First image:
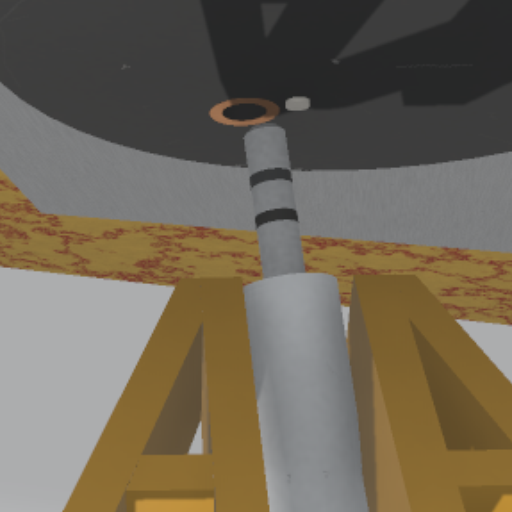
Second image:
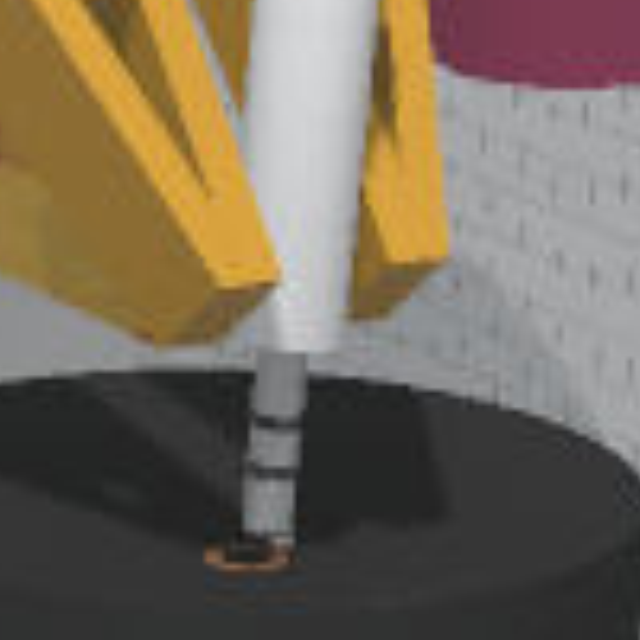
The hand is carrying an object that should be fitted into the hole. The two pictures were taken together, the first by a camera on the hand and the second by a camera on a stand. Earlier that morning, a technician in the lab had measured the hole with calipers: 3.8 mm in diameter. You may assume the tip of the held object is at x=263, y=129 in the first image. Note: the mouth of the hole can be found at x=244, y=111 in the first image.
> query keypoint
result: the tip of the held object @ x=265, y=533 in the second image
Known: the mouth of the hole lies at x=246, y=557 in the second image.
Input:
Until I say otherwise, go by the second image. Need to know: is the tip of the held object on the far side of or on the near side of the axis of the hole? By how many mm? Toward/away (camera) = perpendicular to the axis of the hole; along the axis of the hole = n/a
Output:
0.9 mm to the far side
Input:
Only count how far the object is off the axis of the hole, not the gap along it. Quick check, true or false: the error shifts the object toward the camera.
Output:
False
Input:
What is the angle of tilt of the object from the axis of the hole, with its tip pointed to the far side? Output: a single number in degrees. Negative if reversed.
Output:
-4
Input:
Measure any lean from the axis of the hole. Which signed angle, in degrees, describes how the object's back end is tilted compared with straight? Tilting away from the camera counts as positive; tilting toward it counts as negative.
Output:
+4°
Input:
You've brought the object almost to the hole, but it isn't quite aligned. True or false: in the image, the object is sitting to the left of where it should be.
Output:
False
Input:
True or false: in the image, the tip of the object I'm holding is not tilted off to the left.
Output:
False
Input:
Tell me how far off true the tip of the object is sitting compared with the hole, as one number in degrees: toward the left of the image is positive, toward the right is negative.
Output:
5°
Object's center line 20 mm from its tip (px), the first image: x=296, y=358
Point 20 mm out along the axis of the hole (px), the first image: x=251, y=342
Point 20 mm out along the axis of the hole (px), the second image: x=249, y=279
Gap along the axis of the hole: 1.6 mm
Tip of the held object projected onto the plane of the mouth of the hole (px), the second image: x=265, y=554
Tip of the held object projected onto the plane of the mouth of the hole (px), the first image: x=263, y=111
